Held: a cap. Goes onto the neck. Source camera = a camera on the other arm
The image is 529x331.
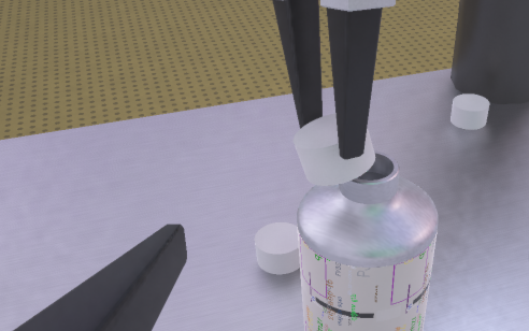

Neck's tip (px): [369, 166]
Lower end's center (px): [340, 166]
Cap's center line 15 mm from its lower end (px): [329, 130]
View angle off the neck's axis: 57 degrees
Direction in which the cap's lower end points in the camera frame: [0.27, 0.75, 0.60]
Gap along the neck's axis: 4 mm
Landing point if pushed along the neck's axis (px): [340, 175]
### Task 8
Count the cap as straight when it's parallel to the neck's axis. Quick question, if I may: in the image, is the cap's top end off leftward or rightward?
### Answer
It is off 16° leftward.
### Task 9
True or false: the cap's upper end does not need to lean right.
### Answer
false
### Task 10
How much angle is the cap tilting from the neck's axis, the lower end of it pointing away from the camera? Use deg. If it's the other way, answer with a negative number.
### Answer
-5
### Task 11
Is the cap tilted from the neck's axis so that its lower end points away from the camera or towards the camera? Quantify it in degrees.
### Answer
Towards, 5 degrees
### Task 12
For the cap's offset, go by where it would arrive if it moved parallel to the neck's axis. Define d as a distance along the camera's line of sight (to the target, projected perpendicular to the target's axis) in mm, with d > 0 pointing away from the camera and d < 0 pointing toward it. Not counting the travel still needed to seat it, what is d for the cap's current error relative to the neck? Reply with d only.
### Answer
-7
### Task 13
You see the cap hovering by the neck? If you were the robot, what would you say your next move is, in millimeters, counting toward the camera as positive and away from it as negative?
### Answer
-7 mm
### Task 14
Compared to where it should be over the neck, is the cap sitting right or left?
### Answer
left
